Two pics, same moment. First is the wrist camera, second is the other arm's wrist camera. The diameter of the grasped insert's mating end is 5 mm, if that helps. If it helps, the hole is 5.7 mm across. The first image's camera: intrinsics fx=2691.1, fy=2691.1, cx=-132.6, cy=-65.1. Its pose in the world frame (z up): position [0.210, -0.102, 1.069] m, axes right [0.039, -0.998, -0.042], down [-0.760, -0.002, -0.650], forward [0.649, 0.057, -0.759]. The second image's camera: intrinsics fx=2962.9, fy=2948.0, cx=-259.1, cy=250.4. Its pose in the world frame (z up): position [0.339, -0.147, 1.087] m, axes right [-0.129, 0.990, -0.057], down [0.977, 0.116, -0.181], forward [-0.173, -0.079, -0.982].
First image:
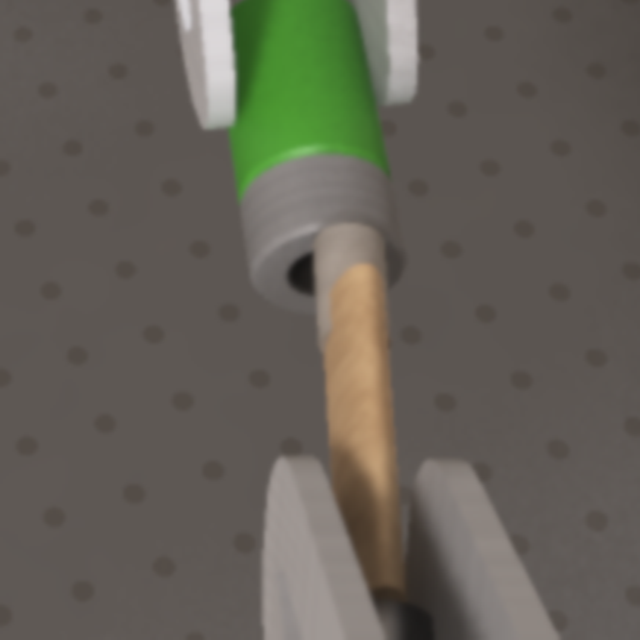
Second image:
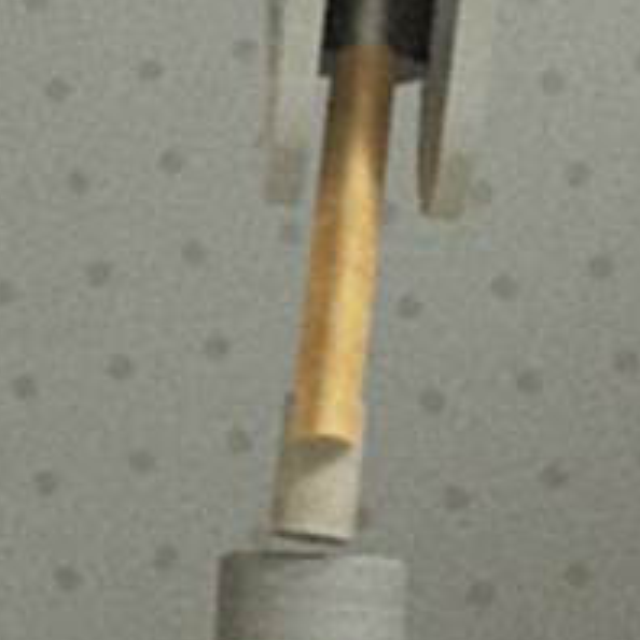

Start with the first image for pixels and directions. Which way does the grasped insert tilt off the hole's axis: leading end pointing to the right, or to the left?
right

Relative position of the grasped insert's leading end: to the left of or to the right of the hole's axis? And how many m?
right, 0.0017 m

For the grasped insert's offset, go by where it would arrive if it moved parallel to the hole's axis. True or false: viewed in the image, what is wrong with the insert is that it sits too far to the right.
True

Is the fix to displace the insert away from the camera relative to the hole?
Yes
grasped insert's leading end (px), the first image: (348, 241)
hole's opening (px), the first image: (329, 272)
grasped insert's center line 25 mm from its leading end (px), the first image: (369, 559)
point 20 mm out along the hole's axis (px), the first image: (370, 511)
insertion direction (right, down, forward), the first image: [-0.03, -0.74, 0.68]
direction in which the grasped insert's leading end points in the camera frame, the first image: [0.06, -0.77, 0.64]
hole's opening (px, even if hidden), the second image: (312, 557)
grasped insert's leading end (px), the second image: (310, 538)
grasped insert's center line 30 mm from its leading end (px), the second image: (364, 63)
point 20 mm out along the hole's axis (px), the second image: (322, 240)
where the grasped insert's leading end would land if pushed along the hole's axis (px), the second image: (309, 553)
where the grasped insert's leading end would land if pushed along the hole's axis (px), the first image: (346, 231)
